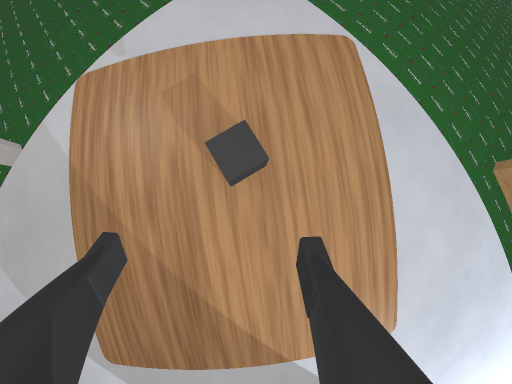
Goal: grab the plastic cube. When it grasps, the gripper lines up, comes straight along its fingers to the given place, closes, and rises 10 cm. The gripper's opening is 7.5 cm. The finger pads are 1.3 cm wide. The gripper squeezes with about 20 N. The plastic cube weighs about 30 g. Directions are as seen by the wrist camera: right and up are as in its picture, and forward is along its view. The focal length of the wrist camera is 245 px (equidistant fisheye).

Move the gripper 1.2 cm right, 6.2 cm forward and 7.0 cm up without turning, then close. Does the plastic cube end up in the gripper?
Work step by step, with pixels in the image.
Open fingertips: (188, 124) and (299, 124)
Their height above the table: 3.8 cm
Way in: clear.
Between the pads: nothing. They close 0.3 cm short of it.
Answer: No.

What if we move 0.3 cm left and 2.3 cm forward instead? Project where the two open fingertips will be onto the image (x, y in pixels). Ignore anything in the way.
(140, 237) and (283, 241)

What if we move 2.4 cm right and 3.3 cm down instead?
(179, 321) and (344, 318)

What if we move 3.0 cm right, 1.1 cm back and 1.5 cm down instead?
(181, 294) and (371, 288)

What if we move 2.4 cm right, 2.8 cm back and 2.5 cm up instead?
(140, 190) and (387, 191)
